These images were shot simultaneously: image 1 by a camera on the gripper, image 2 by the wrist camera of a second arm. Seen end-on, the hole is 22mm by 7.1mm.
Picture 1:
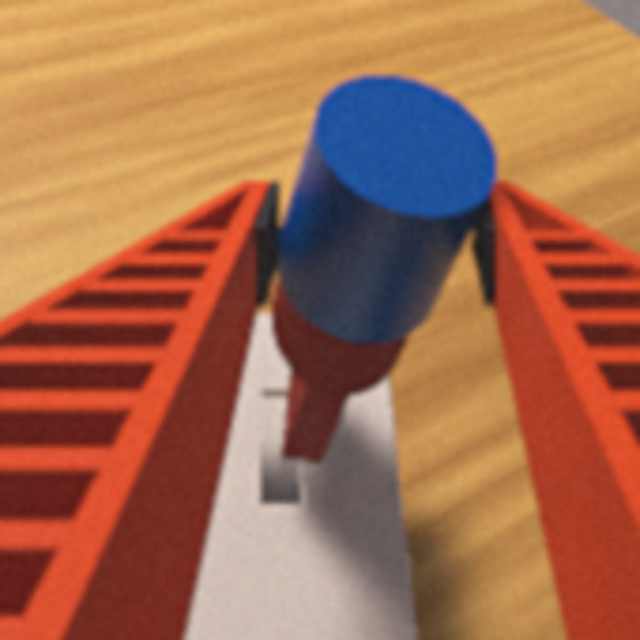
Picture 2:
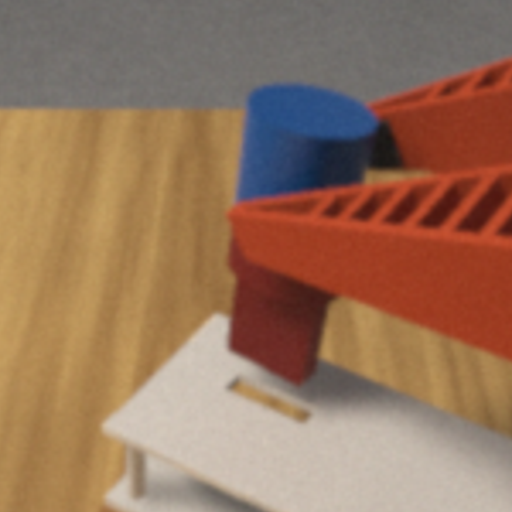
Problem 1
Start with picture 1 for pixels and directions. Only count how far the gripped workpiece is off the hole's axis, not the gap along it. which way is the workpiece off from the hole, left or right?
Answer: right

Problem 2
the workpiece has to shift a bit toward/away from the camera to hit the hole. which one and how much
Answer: toward, 3 mm

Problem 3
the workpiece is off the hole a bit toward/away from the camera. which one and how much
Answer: away, 3 mm

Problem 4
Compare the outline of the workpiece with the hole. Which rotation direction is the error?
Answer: Clockwise

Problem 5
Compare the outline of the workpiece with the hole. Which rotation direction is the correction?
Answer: Counterclockwise

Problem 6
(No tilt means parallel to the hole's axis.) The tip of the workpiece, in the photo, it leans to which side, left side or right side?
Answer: left

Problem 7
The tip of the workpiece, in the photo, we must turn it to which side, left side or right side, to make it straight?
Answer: right
